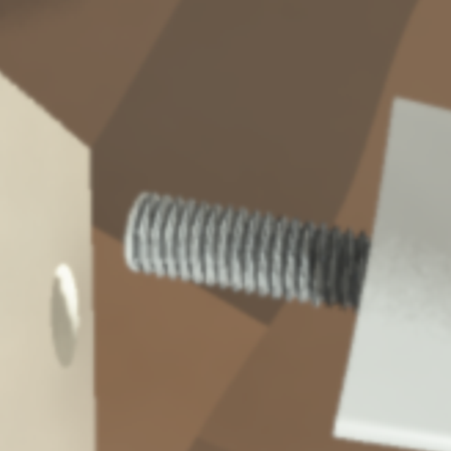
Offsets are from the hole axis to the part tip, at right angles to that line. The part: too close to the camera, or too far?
Too far
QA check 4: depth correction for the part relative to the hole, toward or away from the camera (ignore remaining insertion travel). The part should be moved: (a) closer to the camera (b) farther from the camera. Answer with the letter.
a
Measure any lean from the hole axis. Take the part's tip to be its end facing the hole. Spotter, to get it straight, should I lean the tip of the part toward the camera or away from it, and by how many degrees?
Toward the camera, 8°
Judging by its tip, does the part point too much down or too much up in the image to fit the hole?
up
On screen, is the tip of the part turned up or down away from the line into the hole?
up
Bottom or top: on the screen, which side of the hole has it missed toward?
top
